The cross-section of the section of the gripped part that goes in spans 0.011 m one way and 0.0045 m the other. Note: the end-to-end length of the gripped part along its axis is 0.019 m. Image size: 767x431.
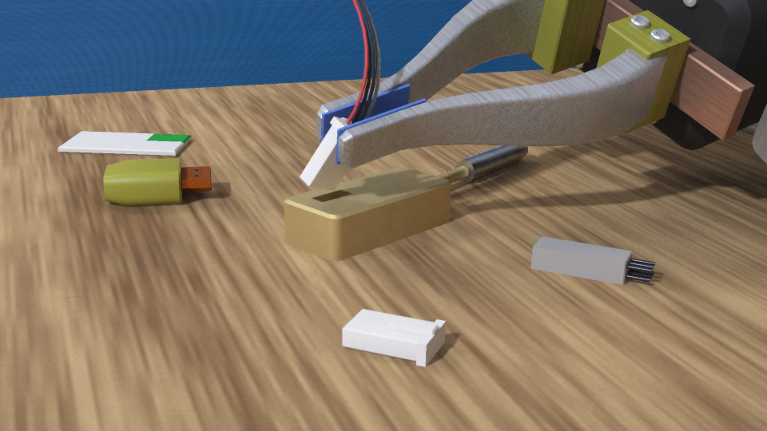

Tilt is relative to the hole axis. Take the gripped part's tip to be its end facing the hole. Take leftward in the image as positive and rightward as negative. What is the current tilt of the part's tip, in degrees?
31°

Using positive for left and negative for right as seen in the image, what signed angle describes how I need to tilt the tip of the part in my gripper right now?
-31°

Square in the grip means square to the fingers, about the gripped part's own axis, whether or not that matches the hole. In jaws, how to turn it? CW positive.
+5°

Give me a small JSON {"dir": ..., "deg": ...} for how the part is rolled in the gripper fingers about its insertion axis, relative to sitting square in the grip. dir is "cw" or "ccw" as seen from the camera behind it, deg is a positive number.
{"dir": "ccw", "deg": 5}

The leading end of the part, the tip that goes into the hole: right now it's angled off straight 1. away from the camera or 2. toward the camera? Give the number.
1

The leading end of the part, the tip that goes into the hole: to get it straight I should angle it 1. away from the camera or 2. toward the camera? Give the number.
2

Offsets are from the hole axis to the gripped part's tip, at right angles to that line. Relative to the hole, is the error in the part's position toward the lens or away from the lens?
Toward the lens

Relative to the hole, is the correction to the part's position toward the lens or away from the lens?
Away from the lens
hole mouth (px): (332,195)
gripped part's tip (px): (316,184)
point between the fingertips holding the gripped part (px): (329,139)
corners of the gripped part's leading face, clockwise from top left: (298,176), (325,181), (334,191), (308,187)
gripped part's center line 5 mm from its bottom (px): (326,169)
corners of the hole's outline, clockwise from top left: (310,198), (341,189), (353,193), (322,202)
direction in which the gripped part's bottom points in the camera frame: [-0.53, 0.79, 0.31]
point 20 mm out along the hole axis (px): (332,124)
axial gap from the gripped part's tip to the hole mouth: 4.5 mm
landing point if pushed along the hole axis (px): (316,200)
